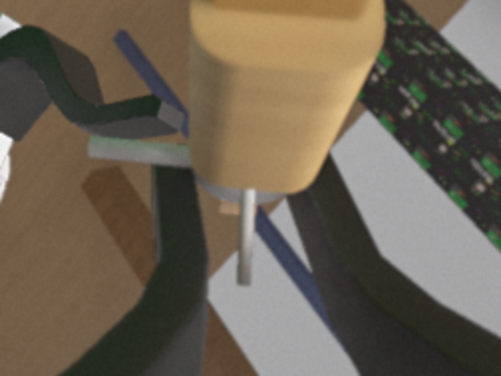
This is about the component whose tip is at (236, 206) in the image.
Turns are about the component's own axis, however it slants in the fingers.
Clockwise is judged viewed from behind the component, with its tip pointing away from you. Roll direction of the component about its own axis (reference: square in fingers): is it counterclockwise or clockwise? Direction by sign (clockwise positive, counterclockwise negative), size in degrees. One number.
7.2
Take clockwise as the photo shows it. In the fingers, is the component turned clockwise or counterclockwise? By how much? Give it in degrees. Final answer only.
Clockwise, 7.2°
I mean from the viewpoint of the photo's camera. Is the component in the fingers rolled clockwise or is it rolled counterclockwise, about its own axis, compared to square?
Clockwise
